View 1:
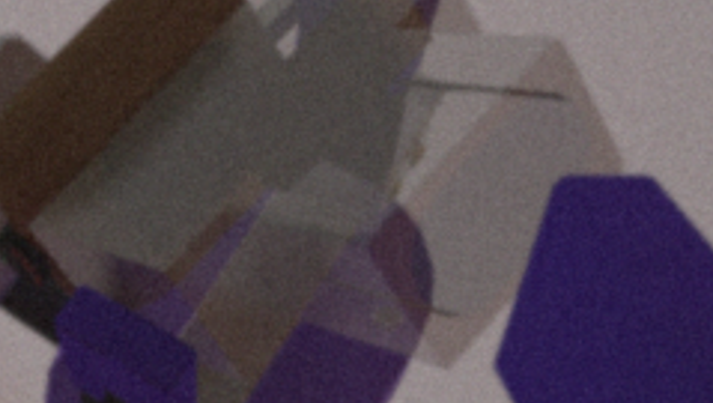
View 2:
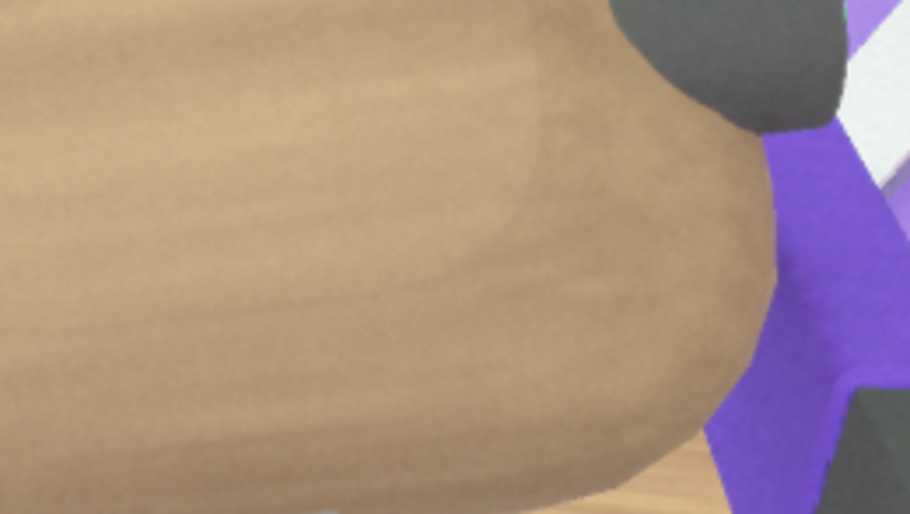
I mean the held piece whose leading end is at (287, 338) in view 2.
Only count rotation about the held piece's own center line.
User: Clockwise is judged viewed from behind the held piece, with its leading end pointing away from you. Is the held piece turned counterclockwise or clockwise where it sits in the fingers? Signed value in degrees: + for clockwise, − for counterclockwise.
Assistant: -6.9
